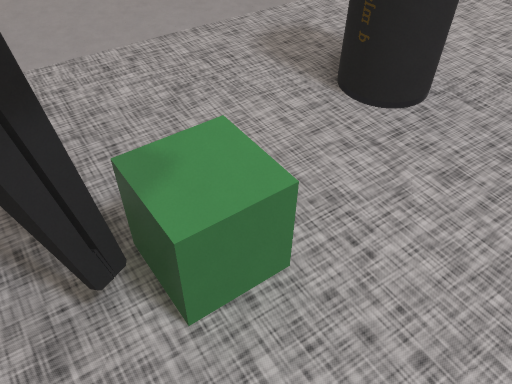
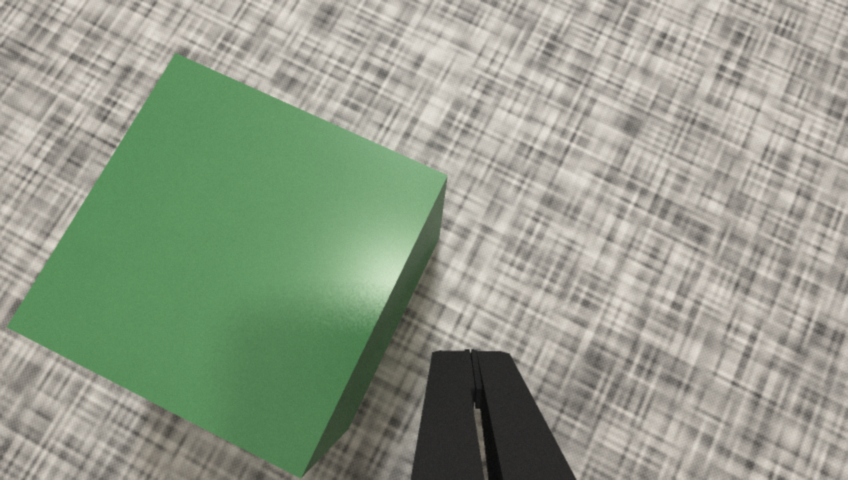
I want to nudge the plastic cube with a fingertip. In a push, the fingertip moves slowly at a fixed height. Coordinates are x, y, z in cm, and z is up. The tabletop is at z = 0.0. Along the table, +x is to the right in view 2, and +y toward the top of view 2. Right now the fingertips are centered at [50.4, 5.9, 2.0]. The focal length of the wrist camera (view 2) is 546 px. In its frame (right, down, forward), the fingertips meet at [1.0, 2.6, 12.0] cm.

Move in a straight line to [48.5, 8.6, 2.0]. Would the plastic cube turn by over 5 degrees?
Yes

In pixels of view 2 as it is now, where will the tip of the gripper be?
[385, 241]

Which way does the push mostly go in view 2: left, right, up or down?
up

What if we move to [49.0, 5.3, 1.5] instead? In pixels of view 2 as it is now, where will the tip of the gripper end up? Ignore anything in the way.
[408, 388]

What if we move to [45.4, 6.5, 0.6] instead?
[262, 333]

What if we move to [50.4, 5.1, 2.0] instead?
[470, 399]
